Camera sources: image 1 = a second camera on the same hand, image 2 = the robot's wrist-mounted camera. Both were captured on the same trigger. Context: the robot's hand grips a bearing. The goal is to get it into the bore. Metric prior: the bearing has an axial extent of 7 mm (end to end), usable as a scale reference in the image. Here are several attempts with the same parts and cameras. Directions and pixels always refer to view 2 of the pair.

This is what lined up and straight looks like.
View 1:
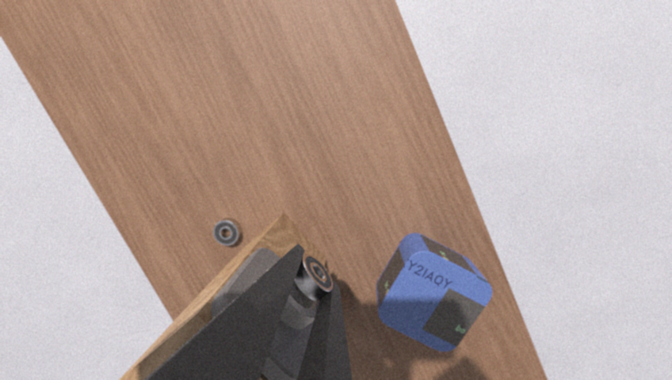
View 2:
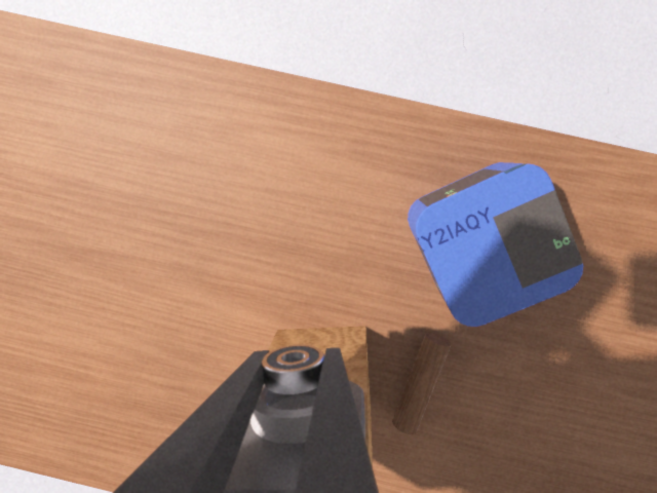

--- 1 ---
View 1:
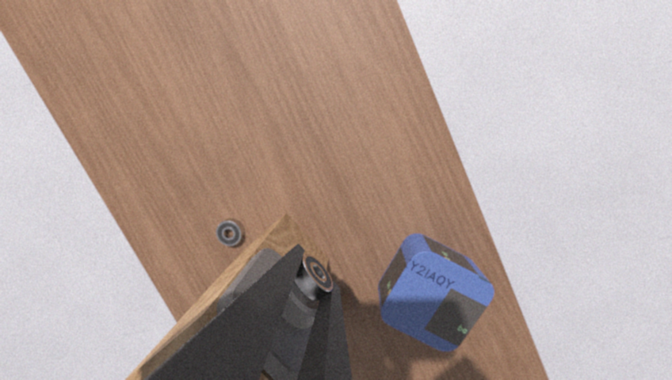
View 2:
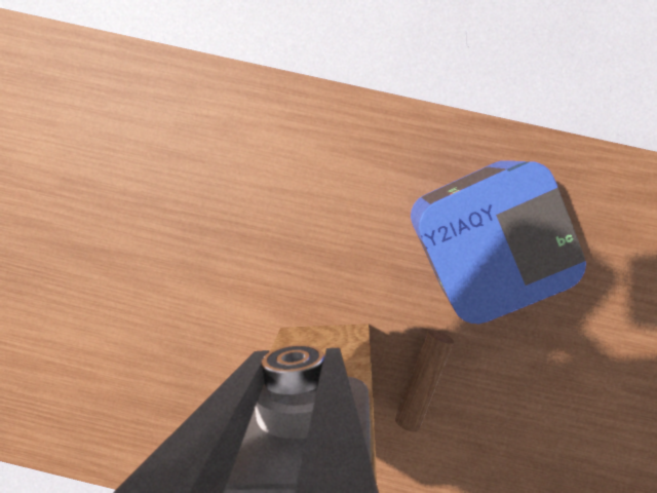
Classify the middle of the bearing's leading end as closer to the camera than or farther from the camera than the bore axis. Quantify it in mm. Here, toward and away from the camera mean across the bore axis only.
0.8 mm closer
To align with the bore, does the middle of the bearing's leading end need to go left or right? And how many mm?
1.7 mm right
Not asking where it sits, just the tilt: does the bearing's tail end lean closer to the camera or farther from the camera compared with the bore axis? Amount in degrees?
0°
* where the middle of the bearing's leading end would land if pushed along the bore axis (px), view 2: (296, 388)
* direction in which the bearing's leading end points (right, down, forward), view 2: [0.07, 0.98, 0.20]

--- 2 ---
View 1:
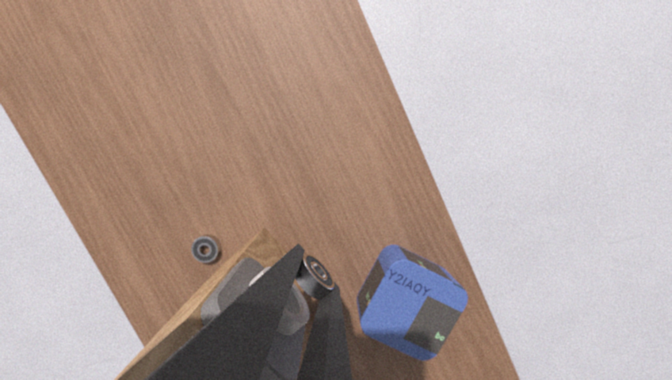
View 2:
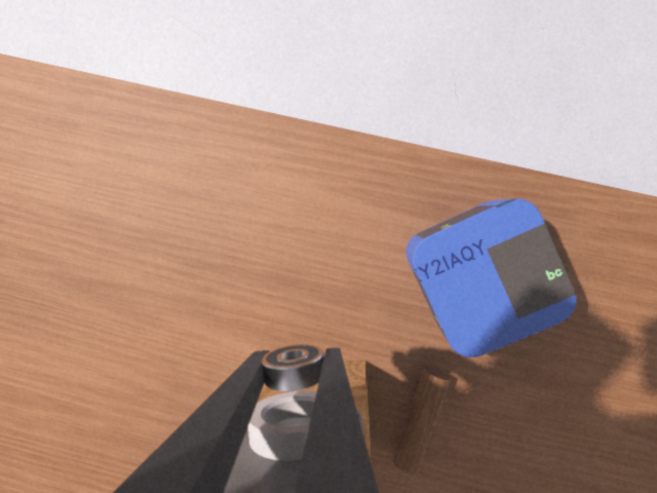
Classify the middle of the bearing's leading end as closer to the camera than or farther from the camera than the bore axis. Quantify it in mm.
2.3 mm closer
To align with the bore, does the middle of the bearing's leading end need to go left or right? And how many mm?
0.8 mm left
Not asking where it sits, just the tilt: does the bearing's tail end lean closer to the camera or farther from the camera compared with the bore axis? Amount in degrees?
3° closer
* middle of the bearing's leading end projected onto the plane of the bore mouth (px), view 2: (297, 412)
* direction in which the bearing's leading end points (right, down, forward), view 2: [0.11, 0.98, 0.14]
